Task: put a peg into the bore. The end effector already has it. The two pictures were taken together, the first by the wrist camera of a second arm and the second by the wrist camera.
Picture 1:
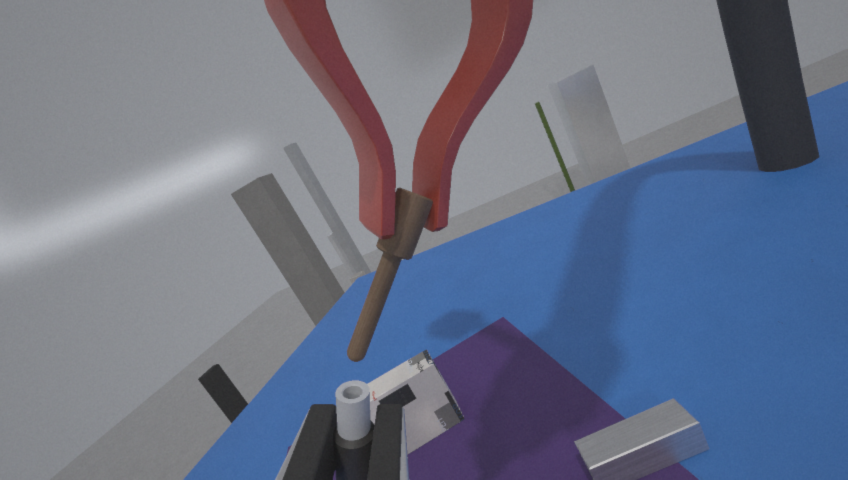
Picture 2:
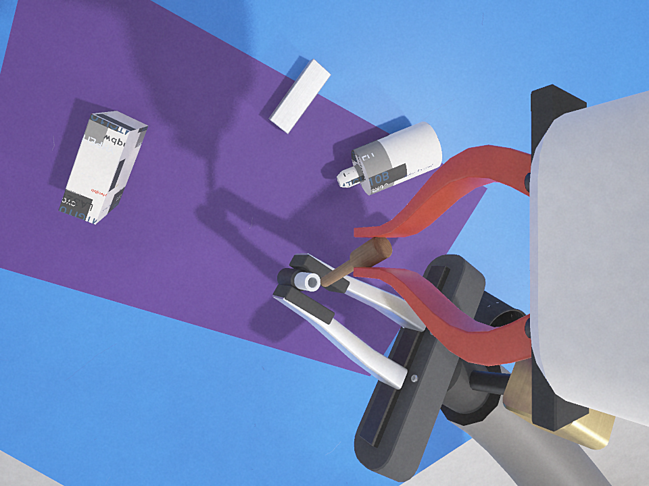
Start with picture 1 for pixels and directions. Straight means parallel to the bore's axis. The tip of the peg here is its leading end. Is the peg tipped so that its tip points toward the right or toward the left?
Its tip points toward the left.

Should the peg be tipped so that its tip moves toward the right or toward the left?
Its tip should move toward the right.

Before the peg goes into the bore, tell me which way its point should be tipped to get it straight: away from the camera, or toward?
Away

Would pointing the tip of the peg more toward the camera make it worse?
Yes

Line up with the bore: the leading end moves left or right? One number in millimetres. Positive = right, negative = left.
-0.6

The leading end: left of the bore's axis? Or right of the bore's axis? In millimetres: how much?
right, 0.6 mm

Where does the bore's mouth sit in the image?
(352, 391)

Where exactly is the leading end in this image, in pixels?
(353, 360)

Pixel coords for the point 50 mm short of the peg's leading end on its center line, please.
(413, 200)

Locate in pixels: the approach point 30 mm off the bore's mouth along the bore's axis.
(348, 301)

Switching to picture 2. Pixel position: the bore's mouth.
(312, 282)

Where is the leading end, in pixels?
(322, 283)

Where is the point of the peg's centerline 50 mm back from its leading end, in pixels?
(380, 247)

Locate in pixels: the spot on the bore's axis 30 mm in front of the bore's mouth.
(341, 287)

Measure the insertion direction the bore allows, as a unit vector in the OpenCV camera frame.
[-0.49, 0.02, 0.87]

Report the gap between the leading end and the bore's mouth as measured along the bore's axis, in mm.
10.8 mm

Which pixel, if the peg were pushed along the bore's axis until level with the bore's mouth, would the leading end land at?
(313, 281)

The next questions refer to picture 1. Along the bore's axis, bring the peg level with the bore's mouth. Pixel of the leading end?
(354, 391)
